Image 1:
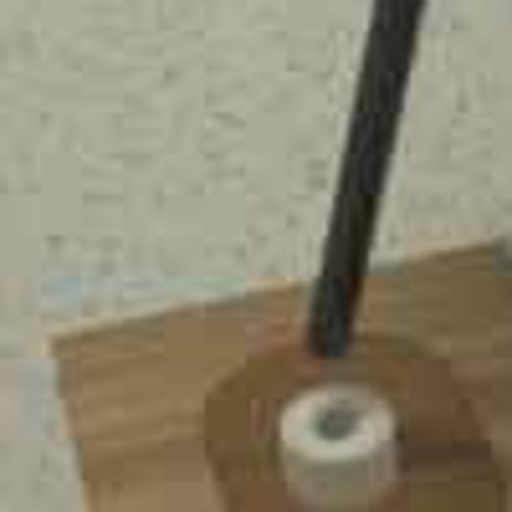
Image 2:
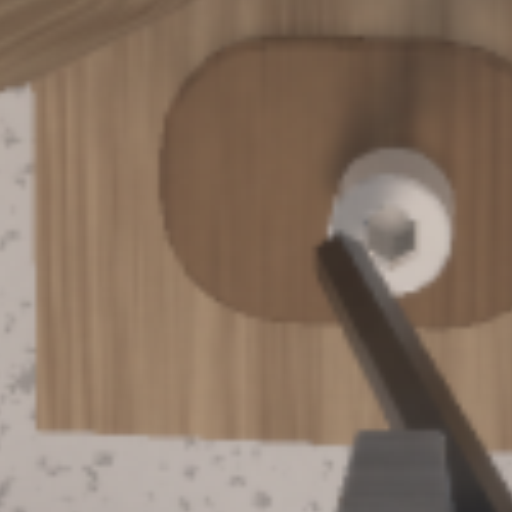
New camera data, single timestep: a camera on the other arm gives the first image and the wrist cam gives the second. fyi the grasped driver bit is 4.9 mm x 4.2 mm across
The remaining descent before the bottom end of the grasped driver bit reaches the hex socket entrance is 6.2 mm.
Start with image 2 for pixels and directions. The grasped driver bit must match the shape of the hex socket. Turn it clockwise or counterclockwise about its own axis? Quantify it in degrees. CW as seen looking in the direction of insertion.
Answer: clockwise, 3°
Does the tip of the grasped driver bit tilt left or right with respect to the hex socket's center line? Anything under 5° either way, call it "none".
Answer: left
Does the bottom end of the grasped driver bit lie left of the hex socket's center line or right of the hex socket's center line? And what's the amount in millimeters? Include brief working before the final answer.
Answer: Tip at (339, 258), hex socket at (389, 236)
Gap along the axis ≈ 6.2 mm
Pushed straight in, it lands at (345, 229)
Its miss has a component of 44.1 px left
Scale that way ≈ 11.21 px/mm
Offset = 44.1 / 11.21 = 3.9 mm
Answer: left, 3.9 mm
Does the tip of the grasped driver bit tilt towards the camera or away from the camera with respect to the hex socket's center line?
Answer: away
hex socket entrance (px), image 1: (336, 420)
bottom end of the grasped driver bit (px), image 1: (326, 346)
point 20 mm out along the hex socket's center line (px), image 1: (320, 256)
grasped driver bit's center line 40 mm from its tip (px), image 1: (391, 45)
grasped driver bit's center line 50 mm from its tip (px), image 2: (447, 459)
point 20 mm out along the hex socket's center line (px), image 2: (370, 339)
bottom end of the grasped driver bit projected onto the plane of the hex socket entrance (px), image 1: (331, 394)
